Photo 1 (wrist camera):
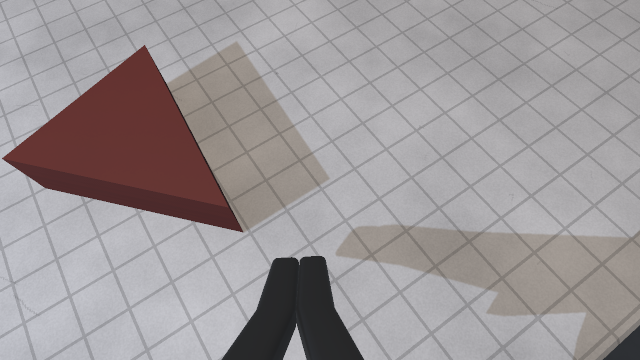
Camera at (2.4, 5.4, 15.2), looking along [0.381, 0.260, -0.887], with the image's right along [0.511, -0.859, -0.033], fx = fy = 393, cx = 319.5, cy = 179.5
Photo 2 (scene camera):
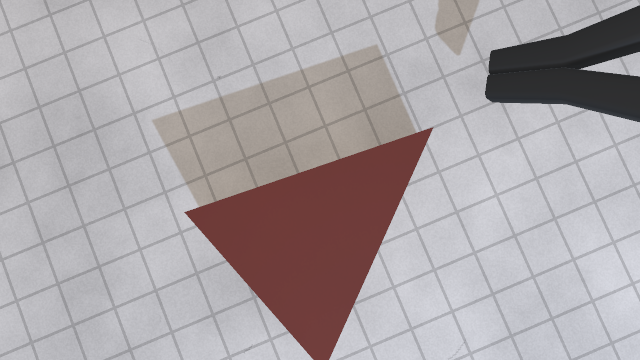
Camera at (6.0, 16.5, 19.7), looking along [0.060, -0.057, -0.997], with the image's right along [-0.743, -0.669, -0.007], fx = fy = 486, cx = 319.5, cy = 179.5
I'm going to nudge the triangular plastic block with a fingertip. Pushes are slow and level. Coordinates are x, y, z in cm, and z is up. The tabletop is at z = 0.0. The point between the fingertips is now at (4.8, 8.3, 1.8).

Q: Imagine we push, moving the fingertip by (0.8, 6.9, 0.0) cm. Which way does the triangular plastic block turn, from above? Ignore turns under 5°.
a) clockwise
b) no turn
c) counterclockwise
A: b
